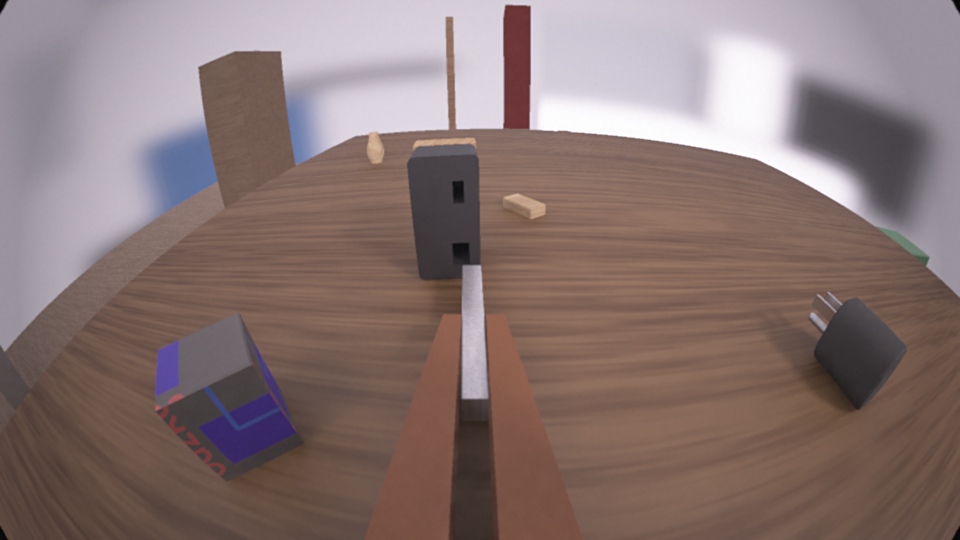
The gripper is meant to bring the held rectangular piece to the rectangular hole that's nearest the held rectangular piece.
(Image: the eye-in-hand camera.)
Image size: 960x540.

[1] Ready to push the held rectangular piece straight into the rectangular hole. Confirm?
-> Not yet. Tilt the held rectangular piece's back end 2 degrees right, pivoting on its tip. Shift the held rectangular piece 0.0043 m left and 0.0044 m closer to the camera. Then slide it straight in.
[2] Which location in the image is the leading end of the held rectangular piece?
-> (471, 276)
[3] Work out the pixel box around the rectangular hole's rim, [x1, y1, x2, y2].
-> [451, 242, 470, 265]
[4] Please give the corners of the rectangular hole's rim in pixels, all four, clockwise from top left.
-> (451, 242), (469, 242), (470, 264), (453, 265)
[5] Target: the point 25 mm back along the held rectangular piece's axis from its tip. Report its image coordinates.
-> (472, 312)
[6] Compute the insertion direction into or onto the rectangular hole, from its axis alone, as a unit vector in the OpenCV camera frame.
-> [-0.07, -0.52, 0.85]
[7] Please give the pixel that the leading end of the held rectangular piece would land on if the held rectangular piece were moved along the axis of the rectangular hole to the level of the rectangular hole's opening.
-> (470, 261)
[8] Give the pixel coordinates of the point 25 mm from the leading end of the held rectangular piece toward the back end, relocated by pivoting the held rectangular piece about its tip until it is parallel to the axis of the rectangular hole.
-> (474, 311)
